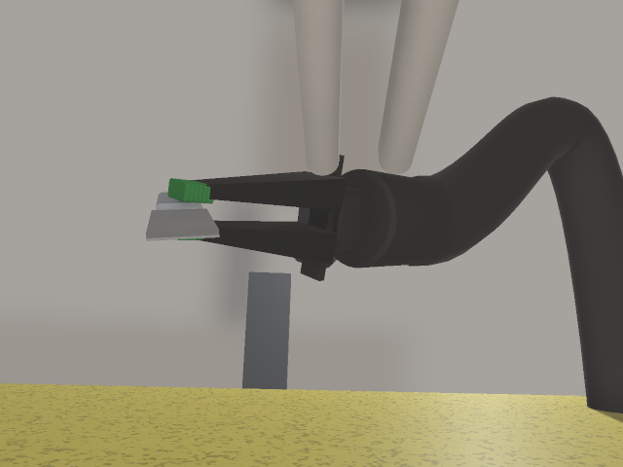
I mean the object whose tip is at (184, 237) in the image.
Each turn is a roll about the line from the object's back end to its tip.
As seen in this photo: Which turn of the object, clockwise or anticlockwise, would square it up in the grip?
Clockwise
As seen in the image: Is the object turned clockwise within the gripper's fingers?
No
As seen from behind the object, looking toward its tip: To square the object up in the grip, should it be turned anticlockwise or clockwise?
Anticlockwise
